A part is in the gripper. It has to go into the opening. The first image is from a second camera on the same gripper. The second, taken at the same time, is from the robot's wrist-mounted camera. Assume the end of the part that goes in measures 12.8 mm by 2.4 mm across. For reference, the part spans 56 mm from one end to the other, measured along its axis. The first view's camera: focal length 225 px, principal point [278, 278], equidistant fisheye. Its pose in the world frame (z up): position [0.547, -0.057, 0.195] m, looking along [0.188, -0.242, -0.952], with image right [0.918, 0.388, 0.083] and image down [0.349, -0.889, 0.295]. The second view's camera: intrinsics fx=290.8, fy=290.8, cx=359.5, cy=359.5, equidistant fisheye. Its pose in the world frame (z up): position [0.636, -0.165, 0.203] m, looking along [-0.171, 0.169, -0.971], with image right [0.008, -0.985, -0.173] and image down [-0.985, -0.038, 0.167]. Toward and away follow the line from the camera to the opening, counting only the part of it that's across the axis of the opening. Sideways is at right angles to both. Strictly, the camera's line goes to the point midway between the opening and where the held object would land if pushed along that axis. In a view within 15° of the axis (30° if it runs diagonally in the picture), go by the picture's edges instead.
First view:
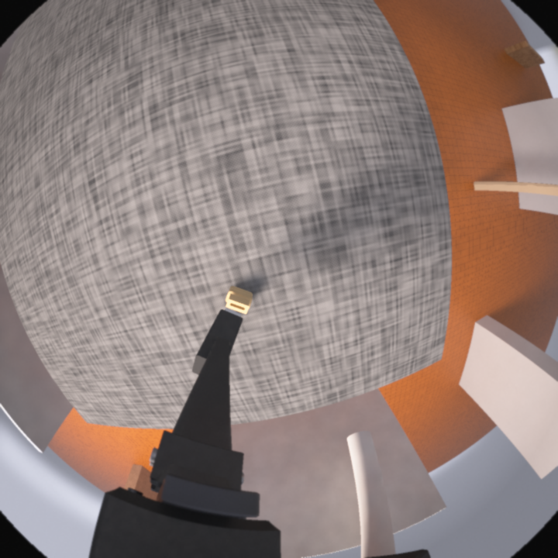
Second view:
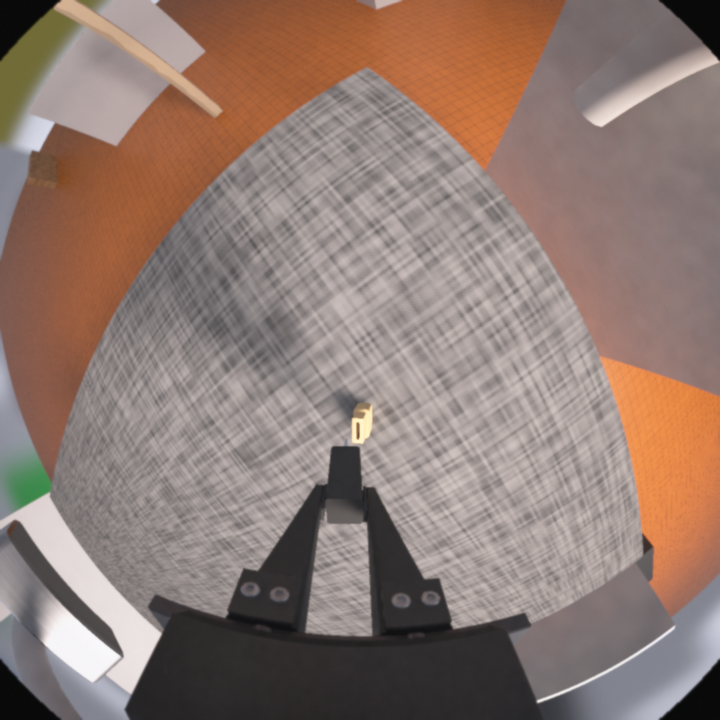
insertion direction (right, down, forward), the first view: [-0.08, -0.29, 0.95]
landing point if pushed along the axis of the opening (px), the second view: [352, 434]
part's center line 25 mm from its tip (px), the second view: [345, 471]

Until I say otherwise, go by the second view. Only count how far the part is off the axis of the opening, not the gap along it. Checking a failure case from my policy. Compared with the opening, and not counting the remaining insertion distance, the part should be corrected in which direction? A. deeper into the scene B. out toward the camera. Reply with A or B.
B

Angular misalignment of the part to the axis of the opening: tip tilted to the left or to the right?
left

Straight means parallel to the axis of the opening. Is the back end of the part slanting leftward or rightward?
It slants rightward.
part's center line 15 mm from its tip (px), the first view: [227, 324]
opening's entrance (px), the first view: [237, 306]
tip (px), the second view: [345, 447]
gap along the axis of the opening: 19.6 mm
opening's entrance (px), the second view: [357, 431]
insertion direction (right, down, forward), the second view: [0.17, -0.17, 0.97]

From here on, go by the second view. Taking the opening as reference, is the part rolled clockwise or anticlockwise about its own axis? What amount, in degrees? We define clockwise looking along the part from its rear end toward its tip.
0.4 degrees clockwise

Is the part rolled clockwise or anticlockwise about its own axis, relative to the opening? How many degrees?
0.4 degrees clockwise
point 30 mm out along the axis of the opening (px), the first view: [233, 324]

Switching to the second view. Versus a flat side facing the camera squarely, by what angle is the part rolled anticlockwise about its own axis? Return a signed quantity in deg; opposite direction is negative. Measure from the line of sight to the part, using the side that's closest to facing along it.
1.9

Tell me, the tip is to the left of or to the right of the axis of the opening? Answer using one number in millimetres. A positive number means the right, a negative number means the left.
-2.4

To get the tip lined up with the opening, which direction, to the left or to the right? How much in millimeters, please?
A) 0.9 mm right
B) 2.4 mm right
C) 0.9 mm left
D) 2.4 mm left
B
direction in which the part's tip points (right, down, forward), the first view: [0.09, -0.43, 0.90]
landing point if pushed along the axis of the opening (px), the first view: [235, 301]
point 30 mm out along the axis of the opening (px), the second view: [348, 451]
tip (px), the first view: [233, 312]
